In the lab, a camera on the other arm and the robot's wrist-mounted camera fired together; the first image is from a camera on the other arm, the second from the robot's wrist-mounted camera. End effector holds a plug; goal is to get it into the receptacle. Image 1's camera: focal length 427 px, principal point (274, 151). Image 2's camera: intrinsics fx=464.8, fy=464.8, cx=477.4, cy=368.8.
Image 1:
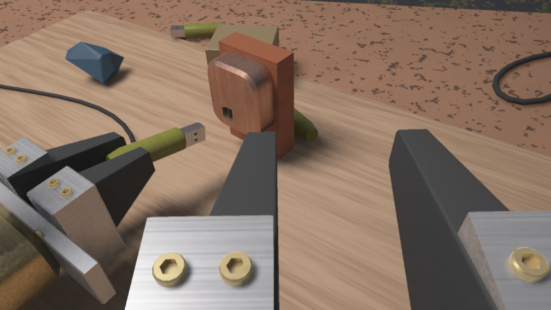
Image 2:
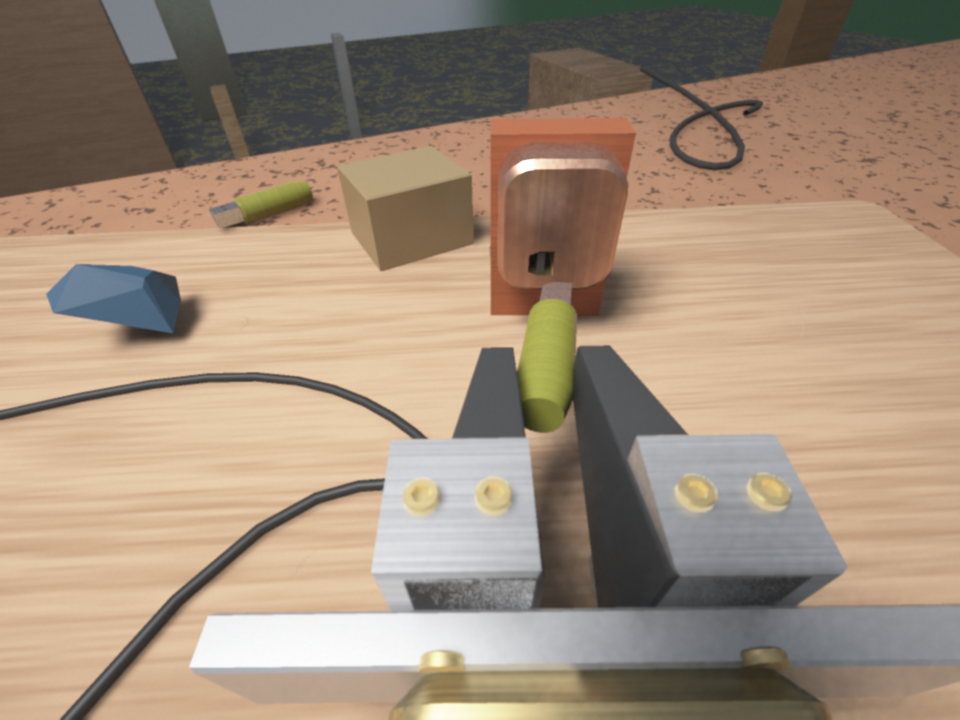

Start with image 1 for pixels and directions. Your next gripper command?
Swing the plug's rear end 11.9 deg down in the image, pivoting on its tip. Move the plug 0.8 mm down in the image and 4.0 mm farther from the camera. Then push it straight in.
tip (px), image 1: (201, 129)
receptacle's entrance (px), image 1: (227, 113)
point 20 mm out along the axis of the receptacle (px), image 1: (200, 132)
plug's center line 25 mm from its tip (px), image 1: (156, 147)
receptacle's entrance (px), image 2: (540, 263)
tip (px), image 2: (556, 295)
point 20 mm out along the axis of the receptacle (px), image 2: (545, 304)
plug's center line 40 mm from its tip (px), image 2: (543, 391)
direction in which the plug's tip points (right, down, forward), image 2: [0.19, -0.59, 0.78]
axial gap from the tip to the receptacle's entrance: 20.8 mm
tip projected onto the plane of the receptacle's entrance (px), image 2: (549, 254)
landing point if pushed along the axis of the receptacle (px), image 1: (230, 110)
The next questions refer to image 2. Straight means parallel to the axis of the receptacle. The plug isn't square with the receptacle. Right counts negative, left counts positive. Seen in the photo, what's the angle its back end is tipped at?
7.5°
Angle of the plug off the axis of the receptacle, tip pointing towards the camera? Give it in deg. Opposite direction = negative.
-9.3
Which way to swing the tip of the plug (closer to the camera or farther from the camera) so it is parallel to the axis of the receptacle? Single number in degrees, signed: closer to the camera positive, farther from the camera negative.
+9.3
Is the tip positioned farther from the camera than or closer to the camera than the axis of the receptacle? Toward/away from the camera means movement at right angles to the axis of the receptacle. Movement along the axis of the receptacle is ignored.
closer
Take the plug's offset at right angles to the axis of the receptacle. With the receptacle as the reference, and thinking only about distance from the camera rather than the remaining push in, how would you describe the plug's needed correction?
Further from the camera
